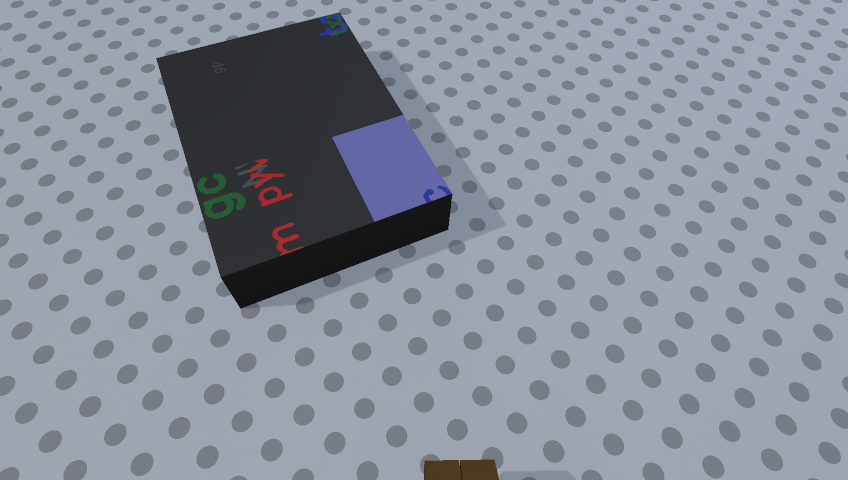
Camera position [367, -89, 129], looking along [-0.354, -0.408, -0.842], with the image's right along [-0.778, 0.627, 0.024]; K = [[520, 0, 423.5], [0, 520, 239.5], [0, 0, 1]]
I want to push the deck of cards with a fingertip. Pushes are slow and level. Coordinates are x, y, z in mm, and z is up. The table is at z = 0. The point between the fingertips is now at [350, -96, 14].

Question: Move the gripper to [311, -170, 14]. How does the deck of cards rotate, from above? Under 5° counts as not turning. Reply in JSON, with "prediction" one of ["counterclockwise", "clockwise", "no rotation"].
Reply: {"prediction": "counterclockwise"}

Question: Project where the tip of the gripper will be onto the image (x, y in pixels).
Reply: [389, 168]

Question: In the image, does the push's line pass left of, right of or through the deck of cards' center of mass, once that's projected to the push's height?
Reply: Right of it

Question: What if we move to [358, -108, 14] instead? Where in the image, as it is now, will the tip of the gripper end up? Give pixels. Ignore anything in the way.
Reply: [388, 458]
